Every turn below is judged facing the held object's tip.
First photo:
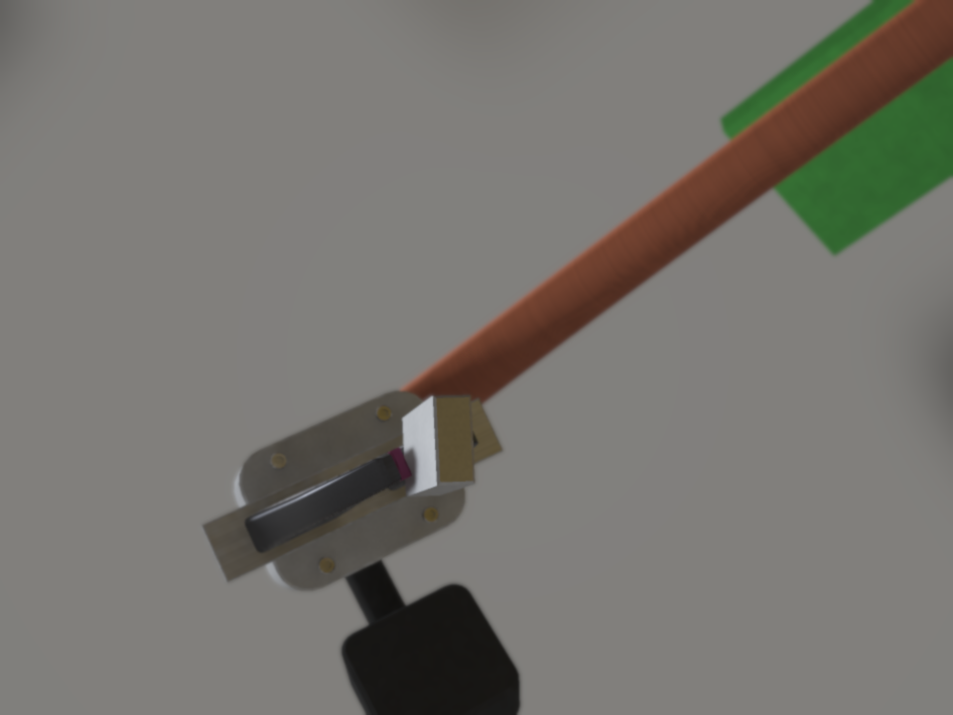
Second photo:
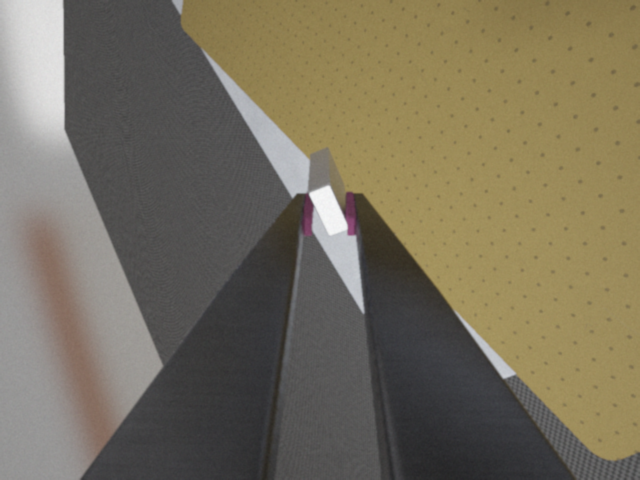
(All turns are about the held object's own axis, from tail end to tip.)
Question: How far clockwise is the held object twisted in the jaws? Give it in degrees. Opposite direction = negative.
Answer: 22.8

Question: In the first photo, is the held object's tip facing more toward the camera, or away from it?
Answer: toward
